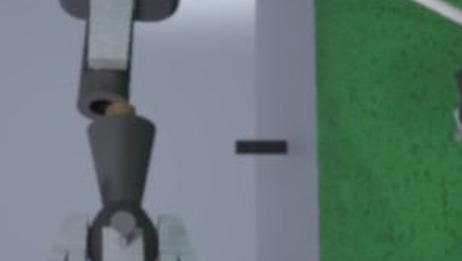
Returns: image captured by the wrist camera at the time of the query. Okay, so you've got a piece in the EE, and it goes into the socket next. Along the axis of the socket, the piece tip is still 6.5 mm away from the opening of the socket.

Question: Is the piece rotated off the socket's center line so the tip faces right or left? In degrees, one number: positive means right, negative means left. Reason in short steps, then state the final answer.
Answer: Tip at (121, 110)
30 mm back along its center line: (122, 229)
If it were straight, that would be at (113, 226)
The difference has a component of 9.1 px right
At about 4.63 px/mm, that's 9.1 / 4.63 = 2.0 mm
Its back end leans asin(2.0 / 30) = 4° that way, so its tip points left
So: -4
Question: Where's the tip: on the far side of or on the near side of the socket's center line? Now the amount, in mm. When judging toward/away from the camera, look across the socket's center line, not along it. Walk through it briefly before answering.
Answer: Tip at (121, 110), socket at (102, 107)
Gap along the axis ≈ 6.5 mm
Pushed straight in, it lands at (122, 88)
Its miss has a component of 20.7 px to the near side
Scale that way ≈ 2.31 px/mm
Offset = 20.7 / 2.31 = 9.0 mm
So: Near side, 9.0 mm
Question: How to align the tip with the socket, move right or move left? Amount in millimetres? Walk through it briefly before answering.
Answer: Tip at (121, 110), socket at (102, 107)
Gap along the axis ≈ 6.5 mm
Pushed straight in, it lands at (122, 88)
Its miss has a component of 18.4 px right
Scale that way ≈ 3.9 px/mm
Offset = 18.4 / 3.9 = 4.7 mm
So: Left, 4.7 mm
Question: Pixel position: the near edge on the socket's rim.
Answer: (103, 99)
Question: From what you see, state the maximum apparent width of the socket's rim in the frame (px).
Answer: 29 px
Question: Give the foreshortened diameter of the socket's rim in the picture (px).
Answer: 16 px
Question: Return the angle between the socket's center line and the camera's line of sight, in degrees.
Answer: 55 degrees
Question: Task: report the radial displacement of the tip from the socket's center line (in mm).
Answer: 10.1 mm
